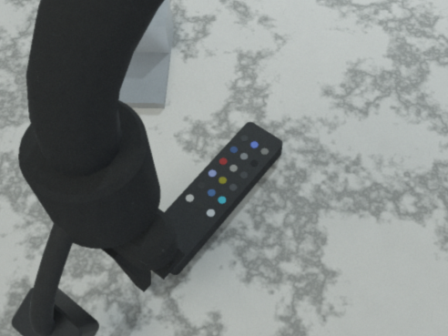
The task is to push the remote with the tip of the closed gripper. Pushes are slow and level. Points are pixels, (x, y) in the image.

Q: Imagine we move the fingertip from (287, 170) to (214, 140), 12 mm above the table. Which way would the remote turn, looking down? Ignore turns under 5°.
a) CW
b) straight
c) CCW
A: c

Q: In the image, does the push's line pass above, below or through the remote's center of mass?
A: Above it

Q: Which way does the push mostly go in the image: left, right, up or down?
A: left
